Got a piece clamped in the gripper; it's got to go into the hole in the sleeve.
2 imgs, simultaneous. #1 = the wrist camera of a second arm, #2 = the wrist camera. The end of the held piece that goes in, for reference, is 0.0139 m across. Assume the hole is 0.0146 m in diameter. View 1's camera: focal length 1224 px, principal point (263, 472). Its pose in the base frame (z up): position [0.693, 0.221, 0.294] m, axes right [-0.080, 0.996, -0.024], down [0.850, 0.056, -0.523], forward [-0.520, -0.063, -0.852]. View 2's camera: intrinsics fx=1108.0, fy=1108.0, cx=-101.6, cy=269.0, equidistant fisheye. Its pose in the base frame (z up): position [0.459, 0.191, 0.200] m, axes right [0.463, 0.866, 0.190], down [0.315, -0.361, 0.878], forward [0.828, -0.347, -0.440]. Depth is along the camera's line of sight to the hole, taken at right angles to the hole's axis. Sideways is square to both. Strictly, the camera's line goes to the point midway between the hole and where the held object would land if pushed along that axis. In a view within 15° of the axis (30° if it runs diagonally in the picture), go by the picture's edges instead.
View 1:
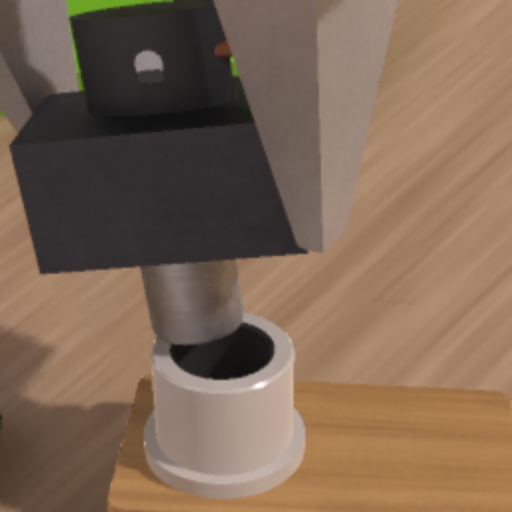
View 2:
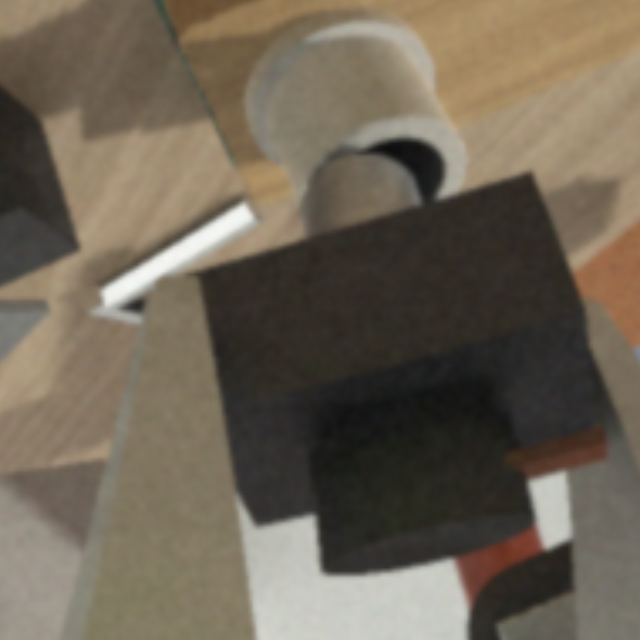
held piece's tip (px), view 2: (357, 198)
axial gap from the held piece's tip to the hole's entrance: 2.4 mm
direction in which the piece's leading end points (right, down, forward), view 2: [0.13, -0.71, 0.69]
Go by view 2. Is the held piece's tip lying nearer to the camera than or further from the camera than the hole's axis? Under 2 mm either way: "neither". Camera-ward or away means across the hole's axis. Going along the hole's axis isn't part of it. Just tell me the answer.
nearer
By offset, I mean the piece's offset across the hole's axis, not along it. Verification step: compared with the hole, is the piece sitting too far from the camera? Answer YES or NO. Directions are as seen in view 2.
NO
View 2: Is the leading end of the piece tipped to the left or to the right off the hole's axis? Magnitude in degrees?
right, 7°
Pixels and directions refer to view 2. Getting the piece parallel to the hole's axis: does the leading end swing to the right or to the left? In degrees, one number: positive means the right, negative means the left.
-7
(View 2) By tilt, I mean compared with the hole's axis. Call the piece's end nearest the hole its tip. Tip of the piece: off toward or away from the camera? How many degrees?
Away, 7°
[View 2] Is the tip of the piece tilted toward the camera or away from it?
away
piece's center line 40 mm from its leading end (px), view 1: (152, 53)
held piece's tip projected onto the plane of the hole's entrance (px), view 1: (198, 337)
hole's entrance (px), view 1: (222, 348)
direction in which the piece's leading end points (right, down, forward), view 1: [0.12, 0.82, 0.55]
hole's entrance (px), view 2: (386, 187)
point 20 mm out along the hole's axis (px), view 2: (444, 316)
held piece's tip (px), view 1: (198, 323)
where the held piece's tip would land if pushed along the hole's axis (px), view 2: (351, 184)
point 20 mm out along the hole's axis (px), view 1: (219, 229)
